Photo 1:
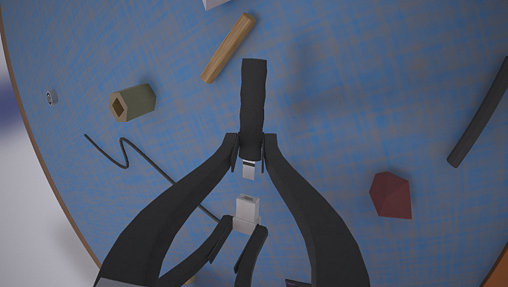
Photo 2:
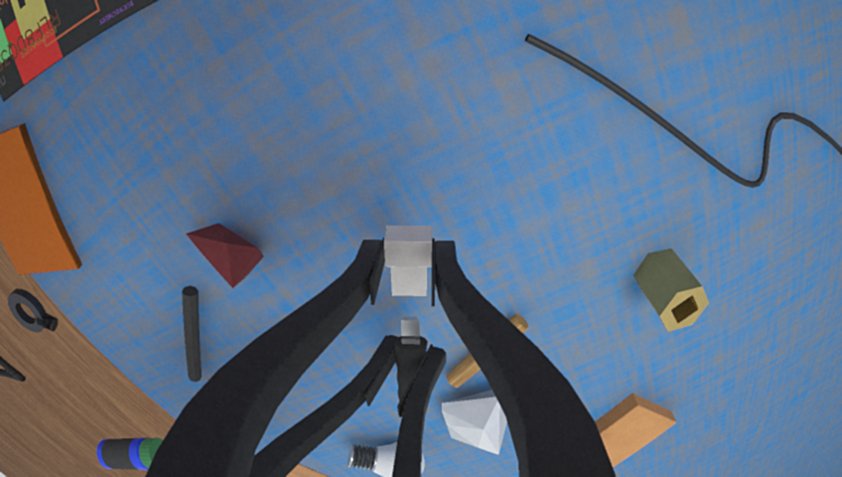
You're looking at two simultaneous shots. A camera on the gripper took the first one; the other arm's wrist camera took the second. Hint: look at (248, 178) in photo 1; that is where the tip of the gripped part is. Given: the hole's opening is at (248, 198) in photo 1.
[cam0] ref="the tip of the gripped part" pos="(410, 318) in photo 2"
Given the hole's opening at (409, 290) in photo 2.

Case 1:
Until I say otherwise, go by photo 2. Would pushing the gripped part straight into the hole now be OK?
Yes. It's lined up and straight, so push it straight in.
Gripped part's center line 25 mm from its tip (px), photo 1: (250, 136)
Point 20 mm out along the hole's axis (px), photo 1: (249, 168)
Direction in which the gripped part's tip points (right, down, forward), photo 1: [-0.05, 0.91, 0.40]
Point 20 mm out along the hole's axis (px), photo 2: (410, 330)
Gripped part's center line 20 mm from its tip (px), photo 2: (411, 353)
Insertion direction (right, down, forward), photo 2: [0.00, -0.83, -0.56]
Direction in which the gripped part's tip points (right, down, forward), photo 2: [0.00, -0.83, -0.56]
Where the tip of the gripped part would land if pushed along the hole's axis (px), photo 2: (409, 290)
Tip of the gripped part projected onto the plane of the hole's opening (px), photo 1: (248, 198)
